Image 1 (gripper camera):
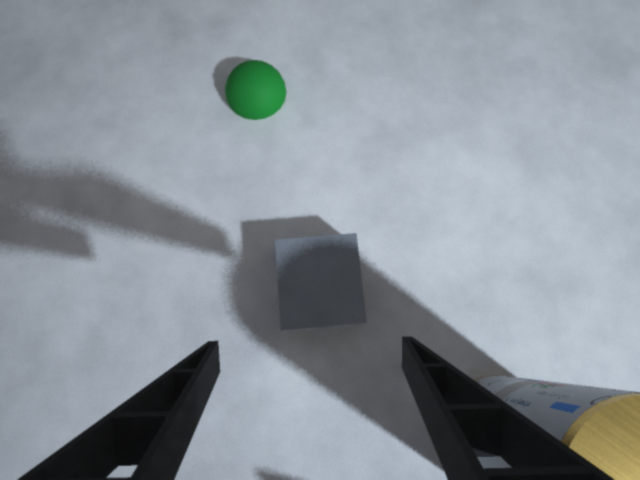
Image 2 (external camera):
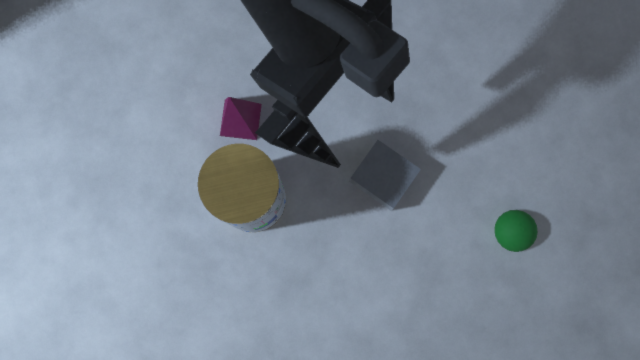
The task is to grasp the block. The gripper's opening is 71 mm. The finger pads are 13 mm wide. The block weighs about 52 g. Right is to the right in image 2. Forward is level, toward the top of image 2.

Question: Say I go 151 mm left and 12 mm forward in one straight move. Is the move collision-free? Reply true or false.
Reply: false
